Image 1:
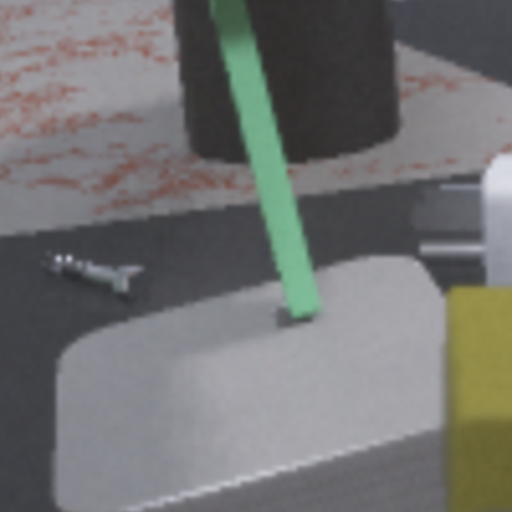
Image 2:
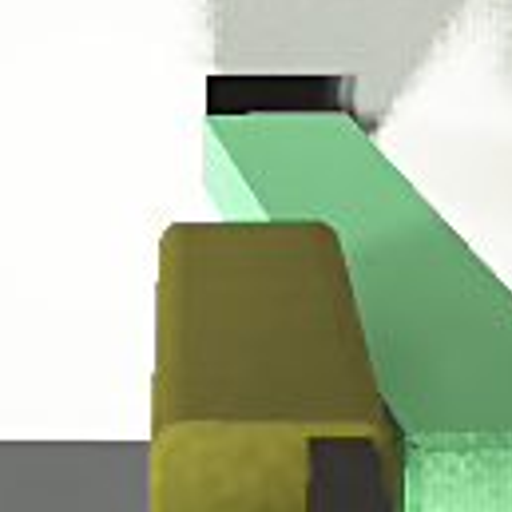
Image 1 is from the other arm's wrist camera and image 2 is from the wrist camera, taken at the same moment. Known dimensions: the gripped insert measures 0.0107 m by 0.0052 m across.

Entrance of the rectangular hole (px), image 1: (291, 314)
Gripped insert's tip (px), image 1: (304, 309)
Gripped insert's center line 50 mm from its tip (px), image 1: (233, 29)
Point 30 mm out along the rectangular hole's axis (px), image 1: (250, 153)
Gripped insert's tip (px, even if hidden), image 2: (272, 146)
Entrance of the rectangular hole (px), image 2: (281, 113)
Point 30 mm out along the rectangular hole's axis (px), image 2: (298, 200)
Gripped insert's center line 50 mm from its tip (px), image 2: (403, 325)
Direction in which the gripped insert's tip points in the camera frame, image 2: [-0.11, -0.14, 0.98]
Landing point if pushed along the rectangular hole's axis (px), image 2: (272, 144)
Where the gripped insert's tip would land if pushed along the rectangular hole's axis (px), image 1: (305, 312)

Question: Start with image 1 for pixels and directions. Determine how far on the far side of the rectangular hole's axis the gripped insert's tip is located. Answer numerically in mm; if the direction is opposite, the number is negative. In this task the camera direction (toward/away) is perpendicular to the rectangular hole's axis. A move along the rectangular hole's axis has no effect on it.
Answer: -0.5

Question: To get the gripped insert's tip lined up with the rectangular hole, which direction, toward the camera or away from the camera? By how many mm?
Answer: Away, 0.5 mm

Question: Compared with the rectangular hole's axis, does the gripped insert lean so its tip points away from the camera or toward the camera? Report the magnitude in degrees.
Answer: Toward, 6°

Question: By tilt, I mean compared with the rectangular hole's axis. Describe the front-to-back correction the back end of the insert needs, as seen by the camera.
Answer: Leaning toward the camera

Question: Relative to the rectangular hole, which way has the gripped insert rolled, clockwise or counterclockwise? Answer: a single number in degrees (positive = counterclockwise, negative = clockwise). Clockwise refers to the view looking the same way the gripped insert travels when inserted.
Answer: 0

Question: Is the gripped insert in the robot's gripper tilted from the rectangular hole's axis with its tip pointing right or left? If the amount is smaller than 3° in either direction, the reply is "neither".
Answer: neither

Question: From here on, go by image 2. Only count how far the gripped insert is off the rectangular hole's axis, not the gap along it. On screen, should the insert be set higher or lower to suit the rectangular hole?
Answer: higher

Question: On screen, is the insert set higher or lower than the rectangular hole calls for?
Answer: lower
